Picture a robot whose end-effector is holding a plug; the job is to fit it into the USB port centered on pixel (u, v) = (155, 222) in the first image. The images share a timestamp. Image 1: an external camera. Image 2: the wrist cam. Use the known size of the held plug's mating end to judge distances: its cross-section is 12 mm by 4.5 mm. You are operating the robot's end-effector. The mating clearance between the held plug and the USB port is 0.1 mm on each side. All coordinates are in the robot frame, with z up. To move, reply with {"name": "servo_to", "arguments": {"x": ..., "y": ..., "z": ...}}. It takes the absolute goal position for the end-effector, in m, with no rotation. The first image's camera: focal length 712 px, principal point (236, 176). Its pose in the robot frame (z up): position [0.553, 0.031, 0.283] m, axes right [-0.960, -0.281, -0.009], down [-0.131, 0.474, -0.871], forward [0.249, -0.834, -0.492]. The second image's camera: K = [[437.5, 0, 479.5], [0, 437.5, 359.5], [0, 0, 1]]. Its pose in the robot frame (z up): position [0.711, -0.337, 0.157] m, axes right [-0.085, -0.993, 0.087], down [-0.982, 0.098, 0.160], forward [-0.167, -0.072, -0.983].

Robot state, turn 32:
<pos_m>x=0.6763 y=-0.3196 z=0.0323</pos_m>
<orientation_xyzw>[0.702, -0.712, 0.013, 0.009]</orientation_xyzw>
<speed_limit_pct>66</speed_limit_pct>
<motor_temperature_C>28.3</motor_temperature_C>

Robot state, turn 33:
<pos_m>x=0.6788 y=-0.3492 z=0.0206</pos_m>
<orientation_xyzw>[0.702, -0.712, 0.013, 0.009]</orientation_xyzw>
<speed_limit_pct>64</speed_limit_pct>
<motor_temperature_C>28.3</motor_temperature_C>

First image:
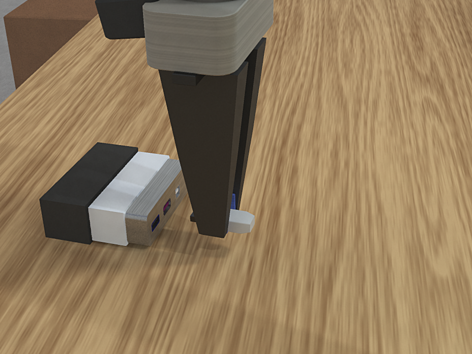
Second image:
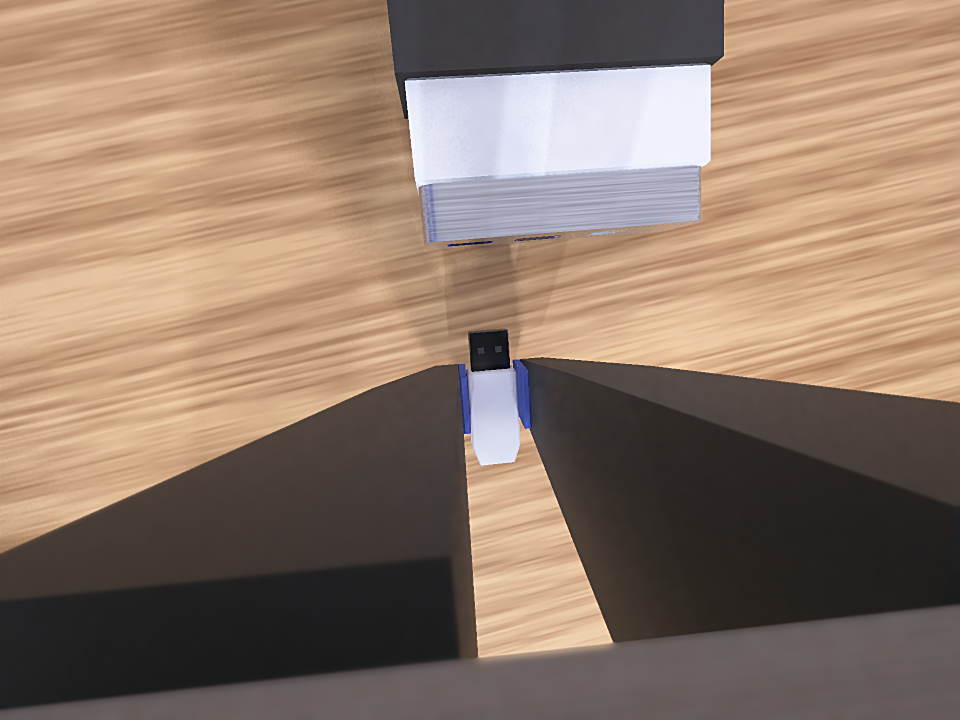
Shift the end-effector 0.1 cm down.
{"name": "servo_to", "arguments": {"x": 0.6788, "y": -0.3492, "z": 0.0196}}
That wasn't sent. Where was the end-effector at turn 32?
x=0.6763 y=-0.3196 z=0.0323
